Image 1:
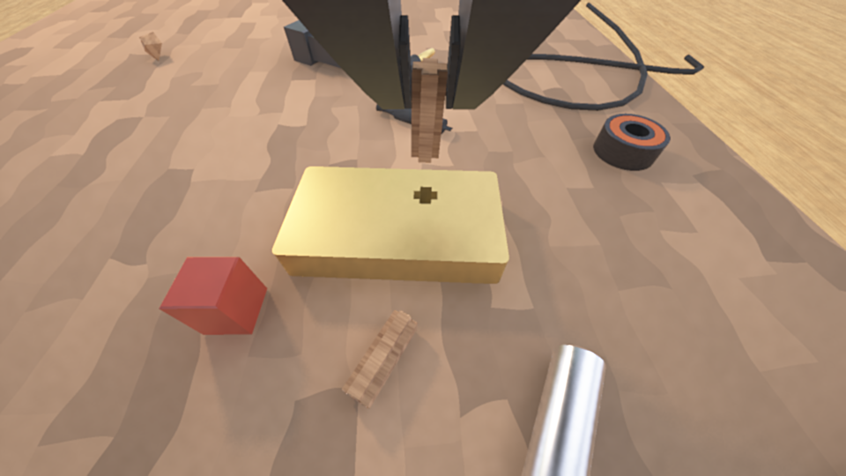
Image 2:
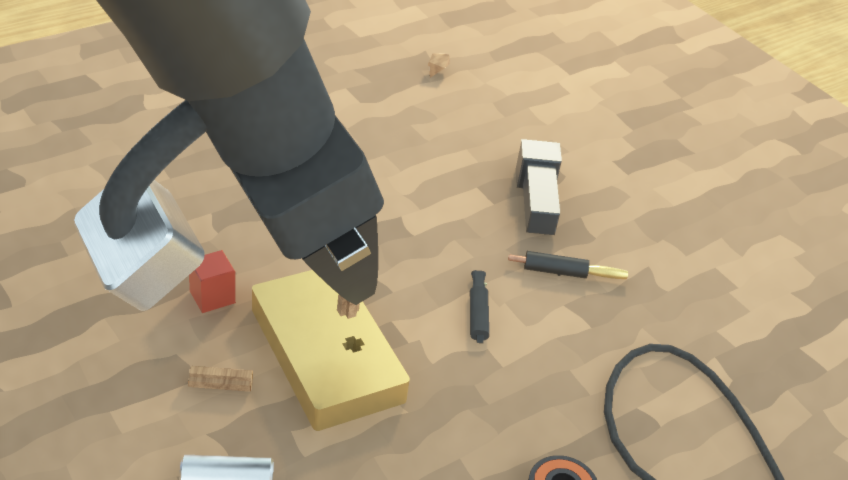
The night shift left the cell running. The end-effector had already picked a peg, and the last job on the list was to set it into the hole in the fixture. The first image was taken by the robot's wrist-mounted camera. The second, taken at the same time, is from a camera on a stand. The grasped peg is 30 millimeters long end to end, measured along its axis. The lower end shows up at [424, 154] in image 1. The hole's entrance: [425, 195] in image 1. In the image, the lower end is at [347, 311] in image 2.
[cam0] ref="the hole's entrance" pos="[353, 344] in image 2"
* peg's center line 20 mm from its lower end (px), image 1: [428, 100]
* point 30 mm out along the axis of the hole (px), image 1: [425, 134]
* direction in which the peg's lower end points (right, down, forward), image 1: [-0.04, 0.60, 0.80]
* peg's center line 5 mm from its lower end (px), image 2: [348, 304]
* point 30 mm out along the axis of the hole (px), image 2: [357, 301]
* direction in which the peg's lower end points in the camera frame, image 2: [-0.12, 0.71, 0.69]
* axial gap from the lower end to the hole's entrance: 25.1 mm
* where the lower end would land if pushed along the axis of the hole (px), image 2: [344, 346]
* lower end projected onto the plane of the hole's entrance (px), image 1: [424, 203]
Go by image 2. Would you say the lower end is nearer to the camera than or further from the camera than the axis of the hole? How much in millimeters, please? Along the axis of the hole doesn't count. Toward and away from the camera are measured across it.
2.0 mm nearer
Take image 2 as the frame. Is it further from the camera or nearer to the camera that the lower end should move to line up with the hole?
further
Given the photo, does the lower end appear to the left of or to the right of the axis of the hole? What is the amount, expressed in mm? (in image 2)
4.2 mm left
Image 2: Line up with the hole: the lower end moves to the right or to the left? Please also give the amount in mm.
4.2 mm right
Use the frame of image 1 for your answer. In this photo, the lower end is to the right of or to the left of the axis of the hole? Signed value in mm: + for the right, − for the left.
-0.4
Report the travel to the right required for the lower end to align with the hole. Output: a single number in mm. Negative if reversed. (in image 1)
0.4
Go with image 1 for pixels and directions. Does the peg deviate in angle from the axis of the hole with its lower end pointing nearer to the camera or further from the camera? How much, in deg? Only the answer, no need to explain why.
0 degrees
